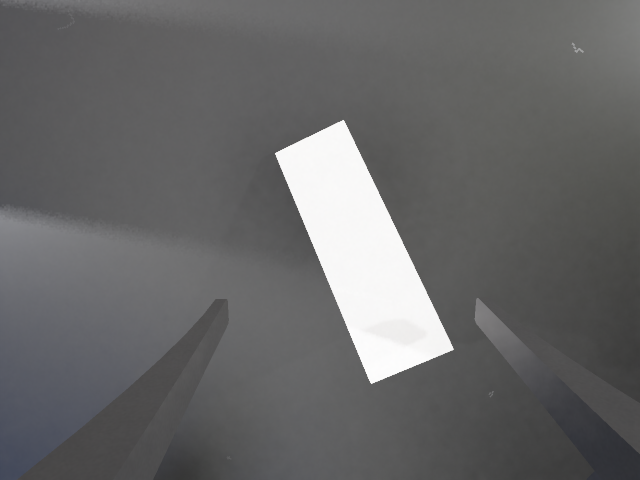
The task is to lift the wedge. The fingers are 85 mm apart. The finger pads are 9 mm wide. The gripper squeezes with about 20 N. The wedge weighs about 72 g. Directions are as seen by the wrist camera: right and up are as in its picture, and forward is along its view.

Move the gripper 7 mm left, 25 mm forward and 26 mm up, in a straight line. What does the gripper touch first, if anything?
Nothing

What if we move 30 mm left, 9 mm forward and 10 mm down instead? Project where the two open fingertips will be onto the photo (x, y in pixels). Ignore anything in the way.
(152, 332) and (385, 331)

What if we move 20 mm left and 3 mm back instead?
(167, 311) and (420, 310)

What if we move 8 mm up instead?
(228, 287) and (475, 286)

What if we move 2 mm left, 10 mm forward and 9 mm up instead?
(227, 282) and (459, 280)

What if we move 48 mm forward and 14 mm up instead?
(250, 261) and (437, 260)

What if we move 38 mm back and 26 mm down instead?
(196, 435) and (529, 434)

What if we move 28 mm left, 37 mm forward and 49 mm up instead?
(181, 181) and (378, 179)
